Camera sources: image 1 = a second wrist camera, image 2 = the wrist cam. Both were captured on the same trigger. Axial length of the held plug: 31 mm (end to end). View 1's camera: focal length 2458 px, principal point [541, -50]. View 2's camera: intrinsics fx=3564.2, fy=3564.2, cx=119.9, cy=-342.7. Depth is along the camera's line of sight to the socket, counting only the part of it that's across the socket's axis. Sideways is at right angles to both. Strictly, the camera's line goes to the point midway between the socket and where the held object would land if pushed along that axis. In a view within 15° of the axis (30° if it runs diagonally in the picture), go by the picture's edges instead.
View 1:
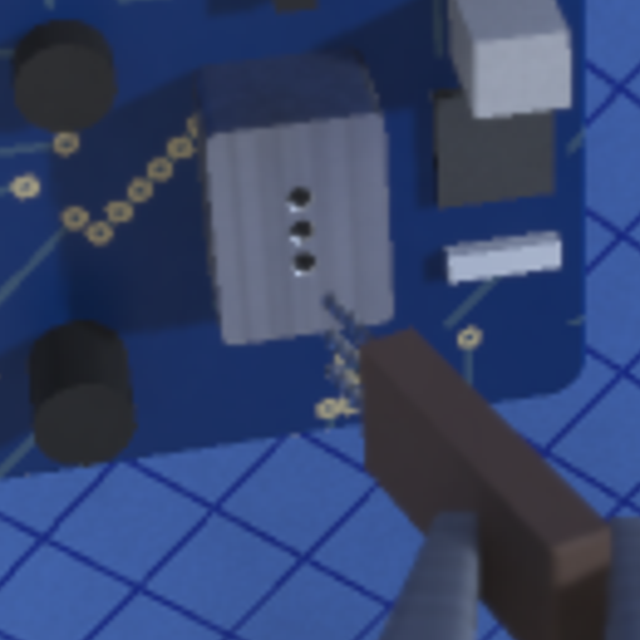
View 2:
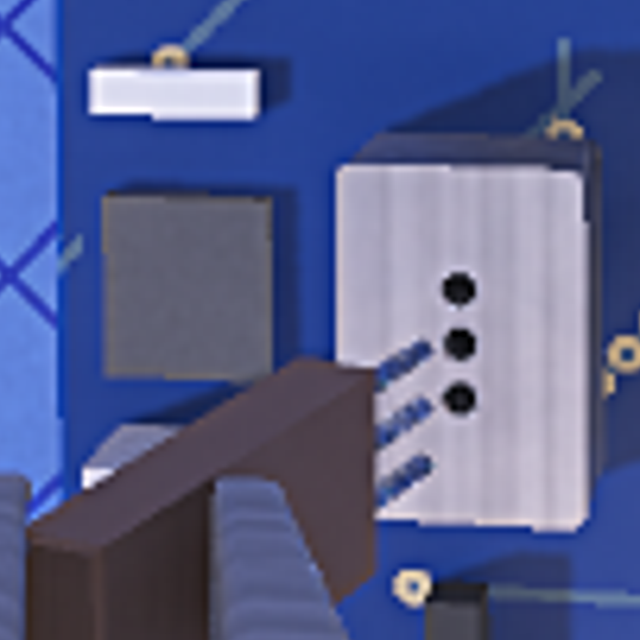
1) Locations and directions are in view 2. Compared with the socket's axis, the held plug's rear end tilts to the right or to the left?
Left
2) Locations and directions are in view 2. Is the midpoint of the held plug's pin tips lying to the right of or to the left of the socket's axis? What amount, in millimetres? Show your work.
Tip at [422, 407], socket at [459, 345]
Gap along the axis ≈ 11.6 mm
Pushed straight in, it lands at [458, 346]
Its miss has a component of 0.2 px to the left
Scale that way ≈ 21.99 px/mm
Offset = 0.2 / 21.99 = 0.0 mm
Final answer: 0.0 mm
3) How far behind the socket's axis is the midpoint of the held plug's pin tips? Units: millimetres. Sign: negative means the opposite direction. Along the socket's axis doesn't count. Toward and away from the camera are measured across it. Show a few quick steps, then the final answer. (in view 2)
View 2: tip at [422, 407], socket at [459, 345]
View 1: tip at [330, 335], socket at [302, 231]
Let g be the gap along the axis, d the offset away from view 2's camera, and s the offset to the right in view 2
s ≈ 0.0 mm
In view 2 it looks 3.1 mm out along the axis: 0.26 g + 0.96 d = 3.1
In view 1 it looks 6.6 mm out along the axis: 0.57 g - 0.64 d - 0.52 s = 6.6
Solving: g = 11.7 mm, d = 0.1 mm
Final answer: 0.1
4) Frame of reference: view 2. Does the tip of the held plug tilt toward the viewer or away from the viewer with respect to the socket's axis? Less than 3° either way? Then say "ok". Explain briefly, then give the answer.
Tip at [422, 407]
20 mm back along its center line: [200, 559]
If it were straight, that would be at [345, 537]
The difference has a component of 105.7 px away from the viewer
At about 25.31 px/mm, that's 105.7 / 25.31 = 4.2 mm
Its rear end leans asin(4.2 / 20) = 12° that way, so its tip points toward the viewer
Final answer: Toward
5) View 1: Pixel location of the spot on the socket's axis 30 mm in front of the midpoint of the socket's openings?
[380, 534]
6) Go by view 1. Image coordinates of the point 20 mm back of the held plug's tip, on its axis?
[486, 503]
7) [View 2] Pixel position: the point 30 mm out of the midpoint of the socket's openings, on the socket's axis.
[353, 524]
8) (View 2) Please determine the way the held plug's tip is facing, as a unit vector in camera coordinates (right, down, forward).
[0.50, -0.11, 0.86]
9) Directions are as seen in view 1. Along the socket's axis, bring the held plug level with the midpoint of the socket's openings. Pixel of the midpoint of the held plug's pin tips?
[302, 230]
